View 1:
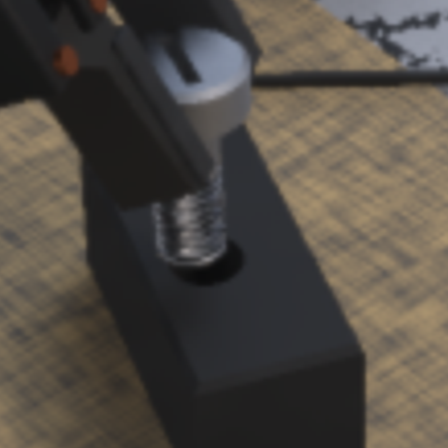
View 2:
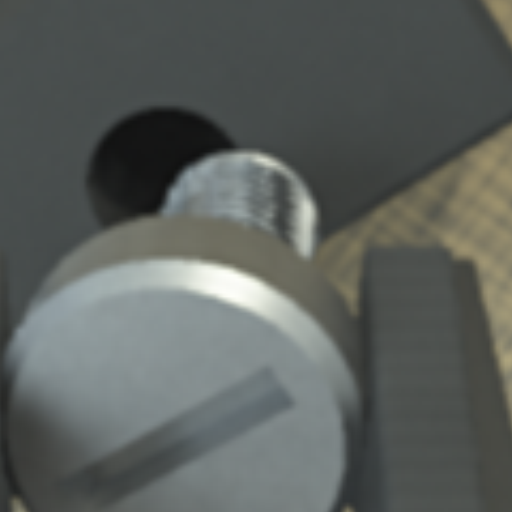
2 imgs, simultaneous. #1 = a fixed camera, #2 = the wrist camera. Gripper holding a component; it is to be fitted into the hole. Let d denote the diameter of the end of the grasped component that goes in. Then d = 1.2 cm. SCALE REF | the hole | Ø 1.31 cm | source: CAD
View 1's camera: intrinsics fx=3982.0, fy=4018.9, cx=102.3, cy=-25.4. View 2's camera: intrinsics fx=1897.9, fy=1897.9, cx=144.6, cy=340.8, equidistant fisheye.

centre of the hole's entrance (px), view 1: [206, 259]
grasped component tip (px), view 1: [191, 247]
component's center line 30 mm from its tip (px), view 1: [182, 96]
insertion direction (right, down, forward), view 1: [0.05, 0.79, 0.61]
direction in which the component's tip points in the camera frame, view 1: [0.06, 0.86, 0.51]
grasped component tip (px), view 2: [243, 221]
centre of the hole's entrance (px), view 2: [166, 183]
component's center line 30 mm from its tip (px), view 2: [189, 393]
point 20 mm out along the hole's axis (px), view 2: [155, 267]
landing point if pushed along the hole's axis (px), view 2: [243, 190]
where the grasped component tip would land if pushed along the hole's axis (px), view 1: [193, 283]
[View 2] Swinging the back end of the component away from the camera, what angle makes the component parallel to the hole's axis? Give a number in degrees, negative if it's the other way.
-3
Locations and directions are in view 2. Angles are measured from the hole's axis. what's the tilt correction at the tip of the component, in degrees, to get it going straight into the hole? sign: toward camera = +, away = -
-3°
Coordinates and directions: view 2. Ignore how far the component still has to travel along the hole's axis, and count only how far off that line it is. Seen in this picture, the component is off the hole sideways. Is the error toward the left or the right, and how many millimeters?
Toward the right, 6.3 mm
